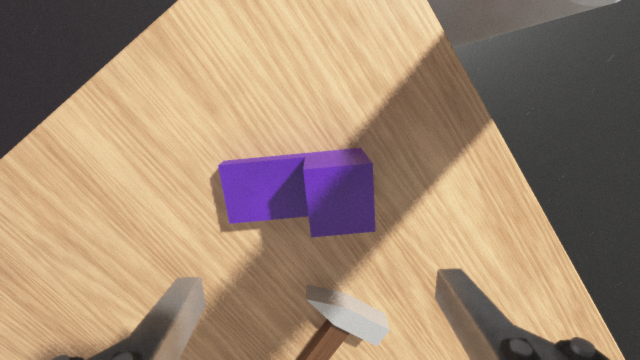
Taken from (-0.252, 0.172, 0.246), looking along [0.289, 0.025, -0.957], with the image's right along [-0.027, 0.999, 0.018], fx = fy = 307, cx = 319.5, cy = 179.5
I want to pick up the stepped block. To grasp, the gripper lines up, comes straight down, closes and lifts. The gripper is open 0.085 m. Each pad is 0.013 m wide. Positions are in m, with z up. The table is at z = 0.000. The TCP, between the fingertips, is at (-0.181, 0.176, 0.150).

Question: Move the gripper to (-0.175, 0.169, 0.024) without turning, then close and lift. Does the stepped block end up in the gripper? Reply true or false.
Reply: false

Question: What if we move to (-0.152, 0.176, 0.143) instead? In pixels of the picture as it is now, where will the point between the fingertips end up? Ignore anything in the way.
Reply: (317, 338)

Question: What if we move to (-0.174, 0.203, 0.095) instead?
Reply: (366, 237)
